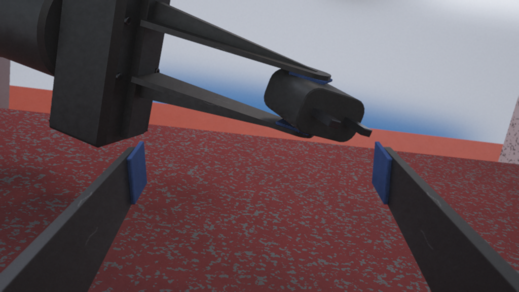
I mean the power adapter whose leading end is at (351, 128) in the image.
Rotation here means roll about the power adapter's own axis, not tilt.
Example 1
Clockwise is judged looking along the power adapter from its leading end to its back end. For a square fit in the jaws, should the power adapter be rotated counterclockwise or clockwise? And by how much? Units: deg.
8° counterclockwise
